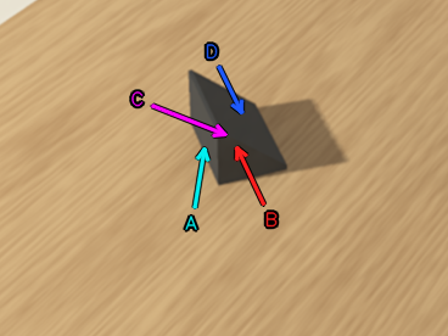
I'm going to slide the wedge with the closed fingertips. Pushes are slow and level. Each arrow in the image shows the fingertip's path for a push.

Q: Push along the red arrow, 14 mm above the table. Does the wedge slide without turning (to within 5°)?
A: Yes

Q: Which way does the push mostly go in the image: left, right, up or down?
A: up

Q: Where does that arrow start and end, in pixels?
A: From (263, 203) to (237, 148)
